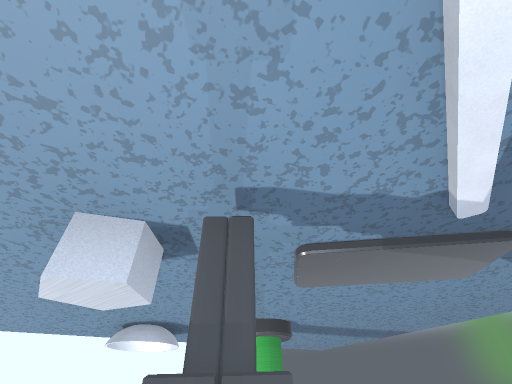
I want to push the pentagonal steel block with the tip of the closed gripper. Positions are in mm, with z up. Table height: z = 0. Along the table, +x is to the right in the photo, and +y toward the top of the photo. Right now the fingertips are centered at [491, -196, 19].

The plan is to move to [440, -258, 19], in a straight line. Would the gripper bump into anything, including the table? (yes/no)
yes

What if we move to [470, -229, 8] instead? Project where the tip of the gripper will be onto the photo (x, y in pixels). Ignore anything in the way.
[202, 238]

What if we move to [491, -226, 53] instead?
[231, 312]
